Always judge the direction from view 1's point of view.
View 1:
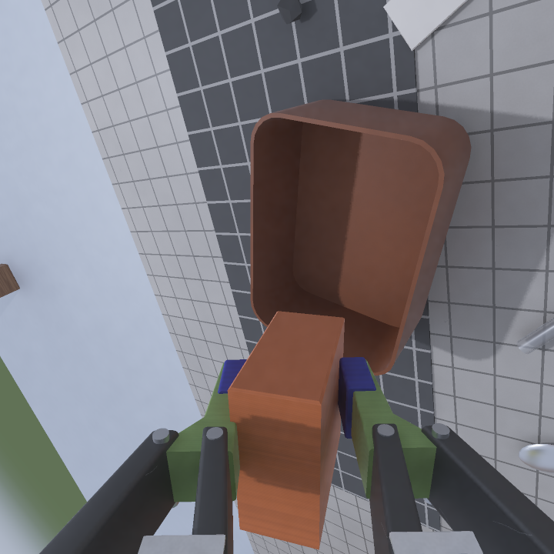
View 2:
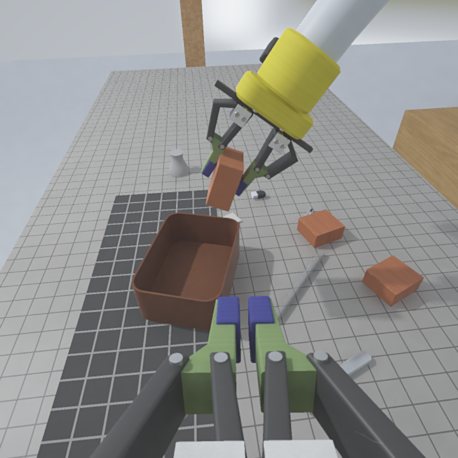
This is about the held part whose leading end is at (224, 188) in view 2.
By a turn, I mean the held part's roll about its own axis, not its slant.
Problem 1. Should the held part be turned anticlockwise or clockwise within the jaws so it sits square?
Anticlockwise
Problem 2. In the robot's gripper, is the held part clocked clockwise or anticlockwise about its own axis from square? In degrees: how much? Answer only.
Clockwise, 16°
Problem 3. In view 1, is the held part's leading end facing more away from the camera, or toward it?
Away
